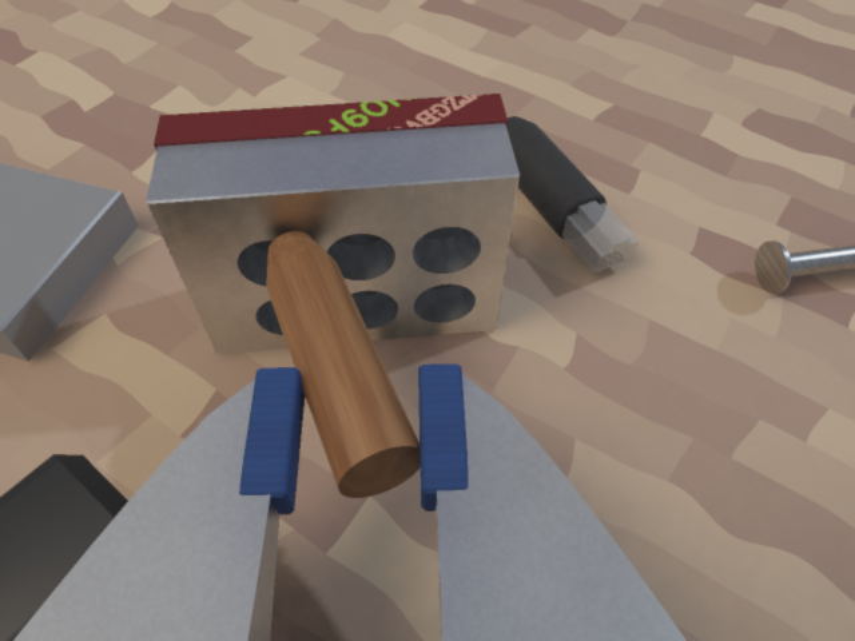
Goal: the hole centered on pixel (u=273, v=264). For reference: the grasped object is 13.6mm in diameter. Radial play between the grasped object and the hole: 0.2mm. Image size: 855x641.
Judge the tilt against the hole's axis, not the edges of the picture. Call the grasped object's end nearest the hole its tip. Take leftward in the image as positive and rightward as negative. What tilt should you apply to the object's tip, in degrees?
-16°
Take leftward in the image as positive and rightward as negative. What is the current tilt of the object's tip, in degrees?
16°
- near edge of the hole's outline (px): (274, 240)
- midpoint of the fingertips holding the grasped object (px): (360, 377)
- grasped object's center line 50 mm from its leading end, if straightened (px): (286, 500)
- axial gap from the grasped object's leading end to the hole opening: 1.4 mm
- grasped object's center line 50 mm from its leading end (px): (382, 472)
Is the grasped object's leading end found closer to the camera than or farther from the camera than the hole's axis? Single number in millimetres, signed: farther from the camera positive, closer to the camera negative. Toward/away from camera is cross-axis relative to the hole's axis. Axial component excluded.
-6.3
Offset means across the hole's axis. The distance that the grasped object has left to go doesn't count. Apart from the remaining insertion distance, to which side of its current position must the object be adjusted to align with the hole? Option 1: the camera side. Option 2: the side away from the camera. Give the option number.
2
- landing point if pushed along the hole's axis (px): (291, 244)
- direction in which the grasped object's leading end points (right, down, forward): [-0.39, -0.72, 0.58]
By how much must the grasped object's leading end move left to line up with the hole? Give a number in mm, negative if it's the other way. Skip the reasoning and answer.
3.3
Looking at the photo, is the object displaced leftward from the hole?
No
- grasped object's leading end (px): (291, 249)
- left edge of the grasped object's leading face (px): (268, 252)
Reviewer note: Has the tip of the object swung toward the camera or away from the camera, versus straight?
The tip has swung 5° away from the camera.
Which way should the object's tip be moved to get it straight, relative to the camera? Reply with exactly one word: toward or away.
toward
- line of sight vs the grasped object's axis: 45°
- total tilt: 17°
